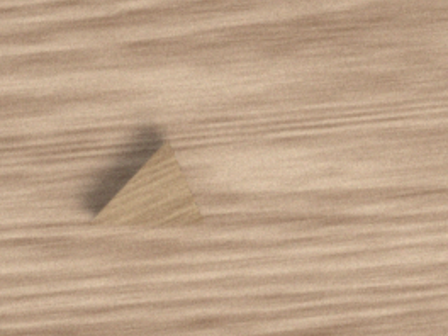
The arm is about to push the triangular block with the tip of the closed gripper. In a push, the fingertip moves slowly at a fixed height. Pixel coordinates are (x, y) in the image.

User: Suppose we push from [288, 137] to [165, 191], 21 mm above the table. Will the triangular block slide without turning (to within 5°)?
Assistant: Yes.
